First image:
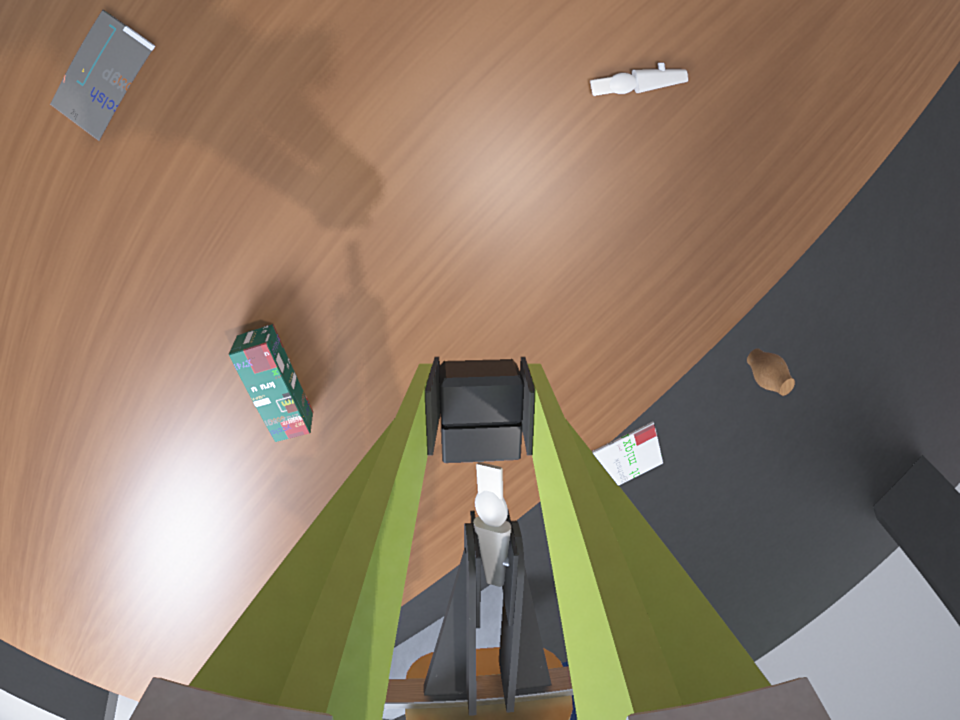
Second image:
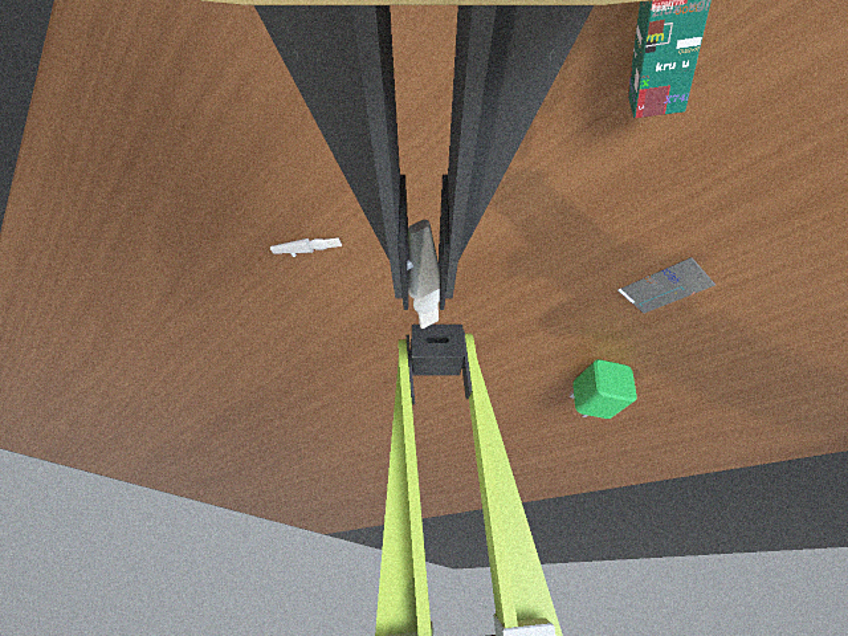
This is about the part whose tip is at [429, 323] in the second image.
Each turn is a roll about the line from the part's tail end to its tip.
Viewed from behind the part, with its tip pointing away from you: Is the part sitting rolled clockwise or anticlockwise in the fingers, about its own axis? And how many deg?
Anticlockwise, 29°

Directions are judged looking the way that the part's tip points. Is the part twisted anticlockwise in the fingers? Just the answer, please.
Yes

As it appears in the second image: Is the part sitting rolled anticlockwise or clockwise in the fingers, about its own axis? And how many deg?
Anticlockwise, 29°
